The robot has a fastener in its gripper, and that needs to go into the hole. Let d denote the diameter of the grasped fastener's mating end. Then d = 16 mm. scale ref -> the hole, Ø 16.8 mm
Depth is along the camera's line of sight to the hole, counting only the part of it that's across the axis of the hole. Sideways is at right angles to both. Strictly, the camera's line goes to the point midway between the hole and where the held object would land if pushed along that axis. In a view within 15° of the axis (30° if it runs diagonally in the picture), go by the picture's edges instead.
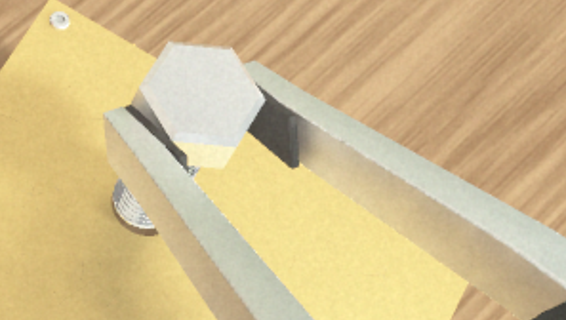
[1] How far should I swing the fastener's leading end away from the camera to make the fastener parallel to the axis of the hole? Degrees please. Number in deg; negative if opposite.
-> -1
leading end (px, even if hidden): (143,200)
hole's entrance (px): (144,204)
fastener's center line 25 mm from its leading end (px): (165,159)
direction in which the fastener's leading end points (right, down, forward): [-0.09, 0.53, 0.84]
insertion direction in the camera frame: [-0.08, 0.55, 0.83]
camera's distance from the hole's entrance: 51.1 cm
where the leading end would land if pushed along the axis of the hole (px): (141,202)
